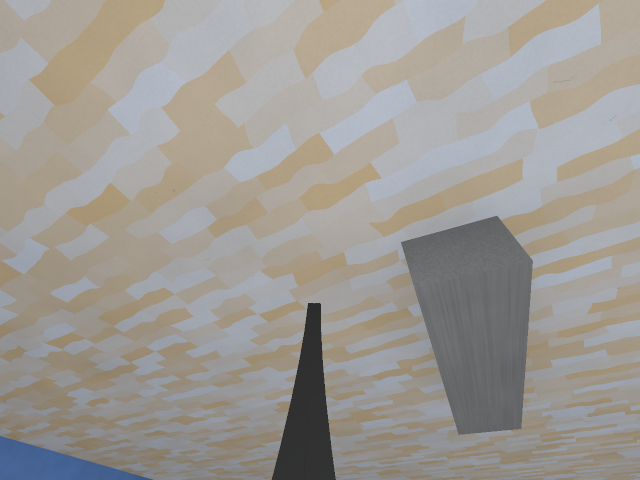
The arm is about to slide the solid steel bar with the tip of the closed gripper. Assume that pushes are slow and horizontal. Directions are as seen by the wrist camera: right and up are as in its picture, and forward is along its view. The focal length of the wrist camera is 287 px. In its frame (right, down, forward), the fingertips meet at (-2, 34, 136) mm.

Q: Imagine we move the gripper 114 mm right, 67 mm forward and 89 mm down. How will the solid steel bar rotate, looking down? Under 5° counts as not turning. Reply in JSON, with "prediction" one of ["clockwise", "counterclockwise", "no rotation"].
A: {"prediction": "counterclockwise"}

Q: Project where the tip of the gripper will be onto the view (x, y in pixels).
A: (477, 413)

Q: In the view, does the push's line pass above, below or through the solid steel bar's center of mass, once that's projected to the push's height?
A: Below it

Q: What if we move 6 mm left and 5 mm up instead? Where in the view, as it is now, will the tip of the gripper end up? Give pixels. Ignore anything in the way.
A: (301, 301)

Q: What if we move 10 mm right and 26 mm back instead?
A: (339, 328)

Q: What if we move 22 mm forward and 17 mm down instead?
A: (315, 332)

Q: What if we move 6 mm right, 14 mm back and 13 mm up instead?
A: (328, 290)
